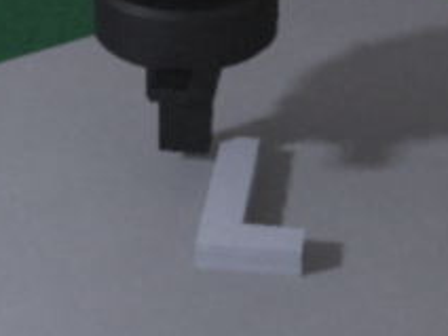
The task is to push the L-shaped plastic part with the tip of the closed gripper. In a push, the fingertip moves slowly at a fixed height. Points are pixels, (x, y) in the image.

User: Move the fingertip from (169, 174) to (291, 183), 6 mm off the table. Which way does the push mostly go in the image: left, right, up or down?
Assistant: right

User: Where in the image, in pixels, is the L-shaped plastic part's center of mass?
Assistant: (238, 210)

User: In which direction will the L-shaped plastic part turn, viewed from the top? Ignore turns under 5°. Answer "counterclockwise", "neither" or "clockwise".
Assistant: clockwise
